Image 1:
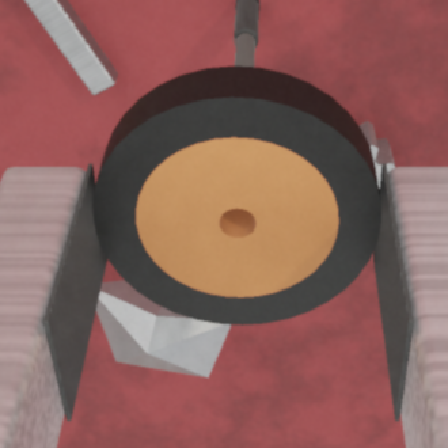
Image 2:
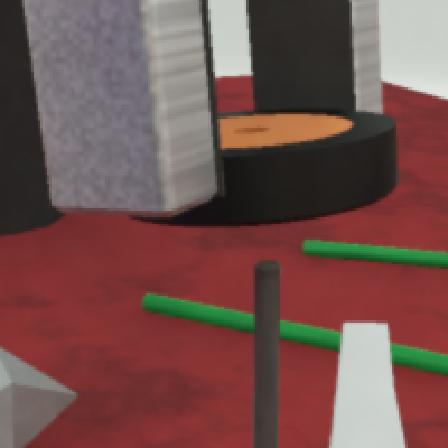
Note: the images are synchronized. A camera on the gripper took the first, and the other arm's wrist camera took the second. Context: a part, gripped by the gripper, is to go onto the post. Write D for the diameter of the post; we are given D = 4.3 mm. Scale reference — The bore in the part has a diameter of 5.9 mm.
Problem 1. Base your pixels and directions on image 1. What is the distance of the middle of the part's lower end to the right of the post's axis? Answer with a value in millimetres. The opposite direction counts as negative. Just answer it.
0.3
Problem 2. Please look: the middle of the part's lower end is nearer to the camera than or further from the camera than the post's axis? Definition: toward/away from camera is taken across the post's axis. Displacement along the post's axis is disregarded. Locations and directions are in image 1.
Further
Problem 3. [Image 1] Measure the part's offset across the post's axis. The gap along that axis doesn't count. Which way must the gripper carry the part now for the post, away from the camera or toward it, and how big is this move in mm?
Toward the camera, 2.1 mm.
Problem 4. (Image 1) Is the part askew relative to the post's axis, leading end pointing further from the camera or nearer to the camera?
Nearer
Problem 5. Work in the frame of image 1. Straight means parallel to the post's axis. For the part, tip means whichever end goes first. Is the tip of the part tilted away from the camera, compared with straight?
No
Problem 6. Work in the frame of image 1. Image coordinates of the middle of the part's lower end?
(239, 185)
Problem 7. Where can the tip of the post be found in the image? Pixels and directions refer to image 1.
(239, 143)
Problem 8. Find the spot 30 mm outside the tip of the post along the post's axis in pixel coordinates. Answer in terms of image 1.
(234, 236)
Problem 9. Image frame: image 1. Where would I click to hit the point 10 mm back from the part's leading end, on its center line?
(237, 222)
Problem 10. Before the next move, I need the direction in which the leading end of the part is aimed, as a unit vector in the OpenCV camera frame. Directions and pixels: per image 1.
[0.00, -0.64, 0.77]
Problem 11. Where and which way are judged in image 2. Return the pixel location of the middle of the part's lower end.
(256, 193)
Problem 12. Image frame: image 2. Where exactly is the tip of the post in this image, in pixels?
(267, 262)
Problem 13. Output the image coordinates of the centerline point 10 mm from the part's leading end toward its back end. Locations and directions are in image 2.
(251, 131)
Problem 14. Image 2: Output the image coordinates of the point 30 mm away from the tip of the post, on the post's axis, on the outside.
(269, 76)
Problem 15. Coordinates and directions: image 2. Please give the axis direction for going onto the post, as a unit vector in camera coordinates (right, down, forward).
[-0.03, 0.93, 0.36]
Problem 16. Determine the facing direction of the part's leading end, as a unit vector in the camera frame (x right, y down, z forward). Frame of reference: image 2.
[0.06, 0.95, 0.31]
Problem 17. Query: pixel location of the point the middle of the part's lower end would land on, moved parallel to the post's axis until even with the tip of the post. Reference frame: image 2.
(255, 260)
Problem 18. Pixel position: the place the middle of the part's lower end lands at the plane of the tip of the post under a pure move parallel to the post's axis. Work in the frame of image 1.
(241, 154)
